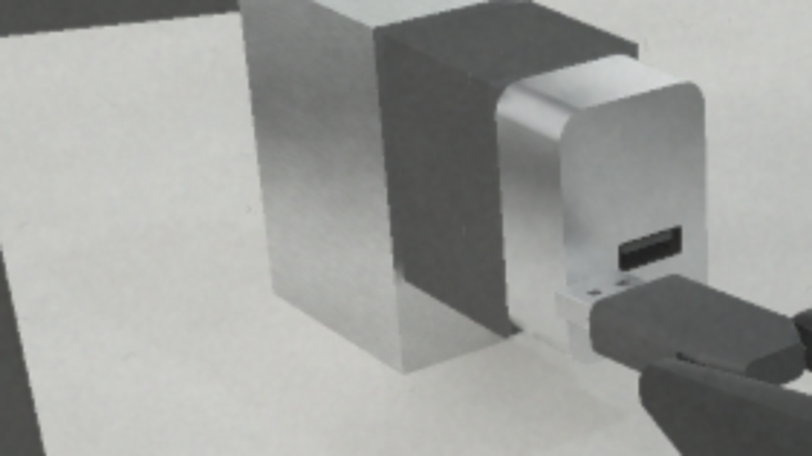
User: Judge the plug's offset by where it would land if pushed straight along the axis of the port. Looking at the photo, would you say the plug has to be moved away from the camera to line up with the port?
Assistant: Yes
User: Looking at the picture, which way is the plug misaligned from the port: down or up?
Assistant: Down
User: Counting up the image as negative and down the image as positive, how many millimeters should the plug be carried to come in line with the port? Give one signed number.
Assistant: -10.4 mm
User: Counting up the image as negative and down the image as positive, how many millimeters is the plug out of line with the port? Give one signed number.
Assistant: +10.4 mm
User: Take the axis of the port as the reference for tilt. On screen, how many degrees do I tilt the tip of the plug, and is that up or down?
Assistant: 4°, up
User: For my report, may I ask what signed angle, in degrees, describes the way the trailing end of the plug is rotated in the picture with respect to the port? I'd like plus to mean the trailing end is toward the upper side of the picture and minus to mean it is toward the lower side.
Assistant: +4°
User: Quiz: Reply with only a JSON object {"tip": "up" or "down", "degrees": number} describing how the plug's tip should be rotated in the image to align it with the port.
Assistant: {"tip": "up", "degrees": 4}
